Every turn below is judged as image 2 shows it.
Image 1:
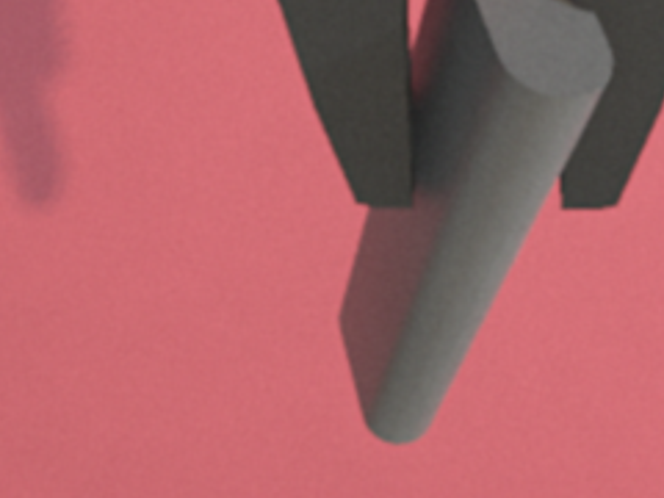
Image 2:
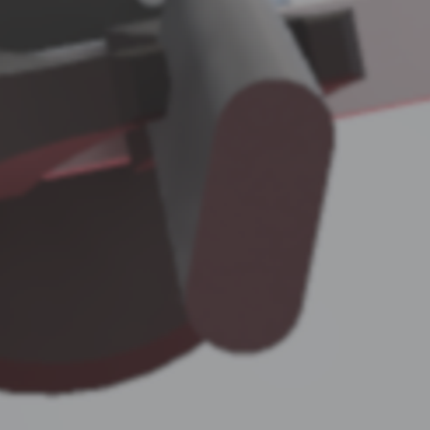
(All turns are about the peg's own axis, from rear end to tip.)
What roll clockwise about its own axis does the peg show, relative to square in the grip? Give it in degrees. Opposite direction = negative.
18
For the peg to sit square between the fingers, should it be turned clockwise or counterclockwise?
counterclockwise
